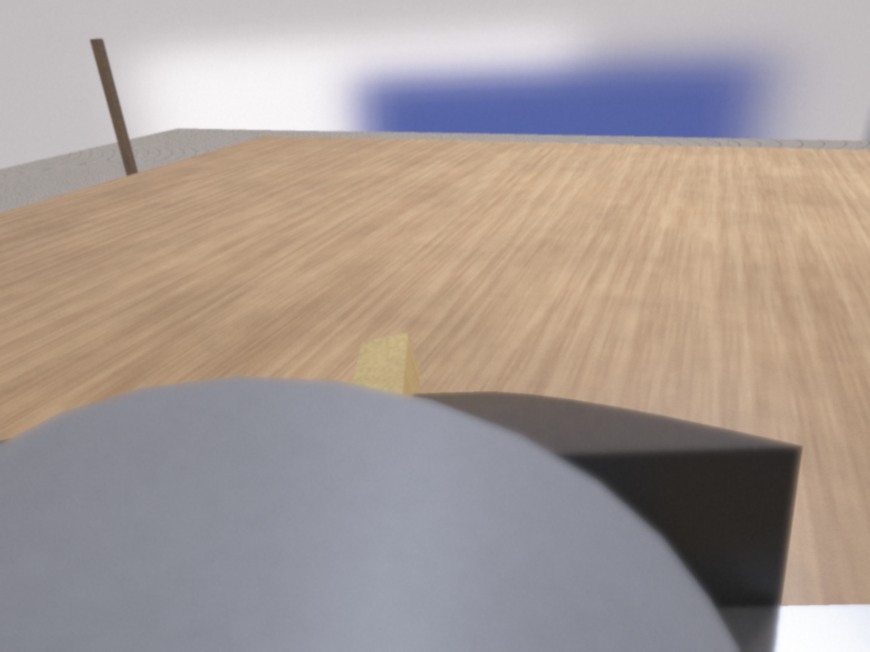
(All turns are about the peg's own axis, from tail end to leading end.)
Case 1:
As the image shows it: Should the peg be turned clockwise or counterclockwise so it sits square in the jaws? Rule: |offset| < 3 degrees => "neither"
Clockwise

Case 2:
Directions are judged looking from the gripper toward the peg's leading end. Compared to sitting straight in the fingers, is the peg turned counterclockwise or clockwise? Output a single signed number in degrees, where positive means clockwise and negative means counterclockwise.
-11

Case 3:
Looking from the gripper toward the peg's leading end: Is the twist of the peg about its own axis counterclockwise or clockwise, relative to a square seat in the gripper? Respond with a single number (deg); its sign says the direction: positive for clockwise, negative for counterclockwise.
-11
